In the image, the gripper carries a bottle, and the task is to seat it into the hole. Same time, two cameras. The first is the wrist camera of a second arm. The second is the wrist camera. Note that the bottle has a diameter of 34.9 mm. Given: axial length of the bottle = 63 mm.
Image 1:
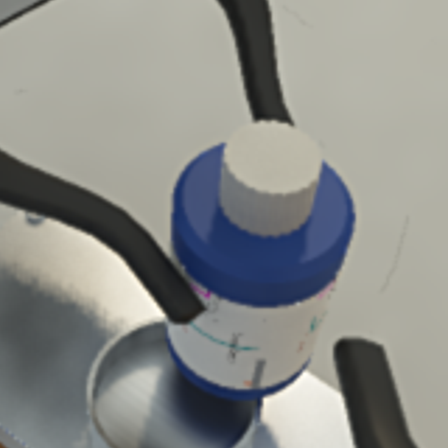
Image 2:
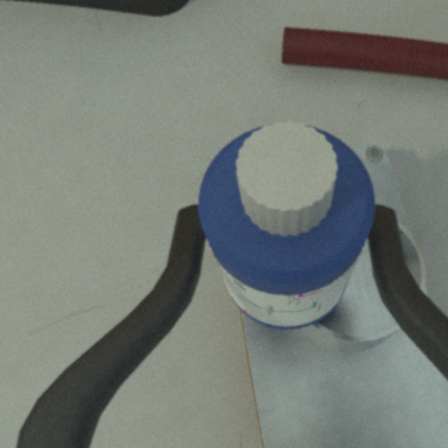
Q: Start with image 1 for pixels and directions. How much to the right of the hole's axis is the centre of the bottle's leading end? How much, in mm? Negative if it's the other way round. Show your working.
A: Leading end at [239, 337], hole at [175, 391]
Gap along the axis ≈ 1.1 mm
Pushed straight in, it lands at [239, 339]
Its miss has a component of 56.2 px right
Scale that way ≈ 4.3 px/mm
Offset = 56.2 / 4.3 = 13.1 mm
=> +13.1
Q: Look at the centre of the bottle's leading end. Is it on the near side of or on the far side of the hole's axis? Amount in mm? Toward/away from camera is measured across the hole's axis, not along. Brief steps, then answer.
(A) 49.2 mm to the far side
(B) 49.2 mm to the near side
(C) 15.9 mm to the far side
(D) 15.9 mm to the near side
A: Image 1: leading end at [239, 337], hole at [175, 391]
Image 2: leading end at [286, 270], hole at [357, 271]
Let g be the gap along the axis, d the offset away from image 1's camera, and s the offset to the right in image 1
s ≈ 13.1 mm
In image 1 it looks 13.7 mm out along the axis: 0.45 g + 0.89 d - 0.07 s = 13.7
In image 2 it looks -8.1 mm out along the axis: 0.31 g - 0.86 d + 0.4 s = -8.1
Solving: g = 1.1 mm, d = 15.9 mm
=> C
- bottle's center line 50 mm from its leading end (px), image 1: [264, 203]
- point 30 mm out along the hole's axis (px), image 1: [180, 323]
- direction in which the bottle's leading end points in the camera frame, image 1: [0.02, 0.50, 0.87]
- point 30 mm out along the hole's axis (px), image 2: [374, 235]
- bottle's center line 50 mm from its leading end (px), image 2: [286, 197]
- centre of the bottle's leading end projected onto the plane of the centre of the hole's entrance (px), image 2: [286, 271]
